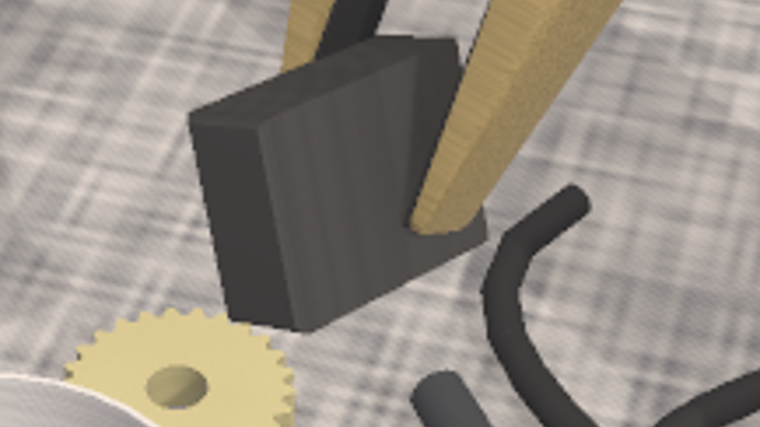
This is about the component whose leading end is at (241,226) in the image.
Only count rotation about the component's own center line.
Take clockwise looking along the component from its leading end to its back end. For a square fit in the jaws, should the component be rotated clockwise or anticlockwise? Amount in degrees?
24° clockwise
